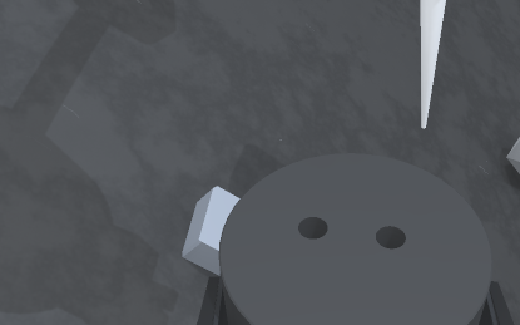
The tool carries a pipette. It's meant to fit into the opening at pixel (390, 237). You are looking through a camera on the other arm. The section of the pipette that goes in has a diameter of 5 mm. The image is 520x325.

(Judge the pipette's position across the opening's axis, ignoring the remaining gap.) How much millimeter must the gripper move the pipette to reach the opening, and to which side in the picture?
3.6 mm to the left

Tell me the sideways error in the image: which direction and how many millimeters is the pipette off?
Right, 3.6 mm

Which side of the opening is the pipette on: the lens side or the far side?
the far side

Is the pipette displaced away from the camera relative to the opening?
Yes

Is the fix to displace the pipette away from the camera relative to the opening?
No

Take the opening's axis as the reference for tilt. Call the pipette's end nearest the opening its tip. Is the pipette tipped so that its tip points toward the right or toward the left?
Its tip points toward the right.

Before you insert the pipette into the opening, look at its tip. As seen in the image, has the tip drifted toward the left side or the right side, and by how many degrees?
The right side, 3 degrees

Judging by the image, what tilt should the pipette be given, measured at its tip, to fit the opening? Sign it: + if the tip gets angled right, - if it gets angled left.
-3°
